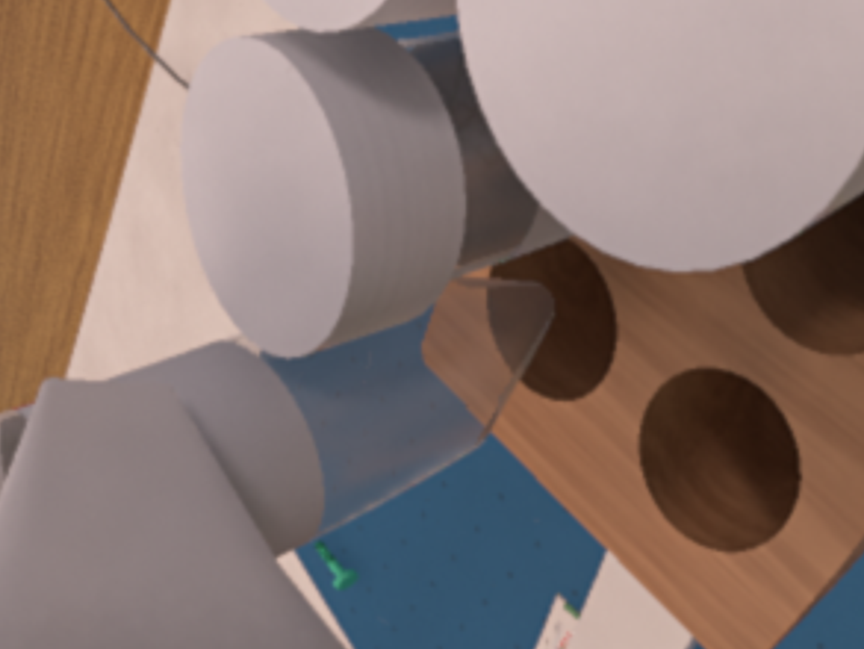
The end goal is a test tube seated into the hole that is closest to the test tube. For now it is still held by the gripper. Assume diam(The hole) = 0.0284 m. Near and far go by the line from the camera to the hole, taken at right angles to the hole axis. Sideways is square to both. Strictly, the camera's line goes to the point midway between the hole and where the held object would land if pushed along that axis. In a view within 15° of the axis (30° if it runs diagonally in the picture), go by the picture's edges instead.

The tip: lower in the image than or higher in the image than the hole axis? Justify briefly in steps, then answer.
Tip at (537, 303), hole at (548, 316)
Gap along the axis ≈ 3.3 mm
Pushed straight in, it lands at (551, 297)
Its miss has a component of 16.1 px up in the image
Scale that way ≈ 6.28 px/mm
Offset = 16.1 / 6.28 = 2.6 mm
So: Higher
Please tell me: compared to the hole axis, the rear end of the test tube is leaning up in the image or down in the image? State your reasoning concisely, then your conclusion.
Tip at (537, 303)
50 mm back along its center line: (276, 435)
If it were straight, that would be at (258, 405)
The difference has a component of 33.9 px down in the image
At about 7.84 px/mm, that's 33.9 / 7.84 = 4.3 mm
Its rear end leans asin(4.3 / 50) = 5° that way, so its tip points up in the image
So: Down
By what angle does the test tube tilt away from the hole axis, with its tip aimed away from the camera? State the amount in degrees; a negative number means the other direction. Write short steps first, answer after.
If it were straight, the test tube would be seen about 46° from end-on
It's seen about 44° from end-on
Its rear end leans 46 - 44 = 2° toward the camera, so its tip points away from the camera
So: 2
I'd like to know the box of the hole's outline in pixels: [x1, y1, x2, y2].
[486, 229, 617, 401]
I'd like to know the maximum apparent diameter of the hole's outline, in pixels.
176
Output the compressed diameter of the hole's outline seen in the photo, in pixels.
125
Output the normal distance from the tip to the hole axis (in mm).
3.4
